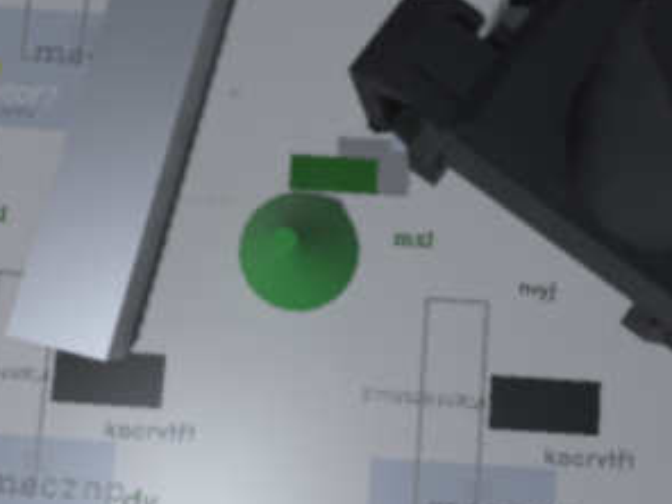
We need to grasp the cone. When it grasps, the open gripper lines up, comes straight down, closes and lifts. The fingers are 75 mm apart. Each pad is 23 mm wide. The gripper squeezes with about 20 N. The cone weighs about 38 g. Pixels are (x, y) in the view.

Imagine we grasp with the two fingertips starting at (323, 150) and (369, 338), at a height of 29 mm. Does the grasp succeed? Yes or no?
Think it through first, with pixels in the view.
Way in: clear.
The fingers overlap it by 12 mm from their tips.
They meet a corner or a slope.
That's too steep for friction to hold.
Answer: No
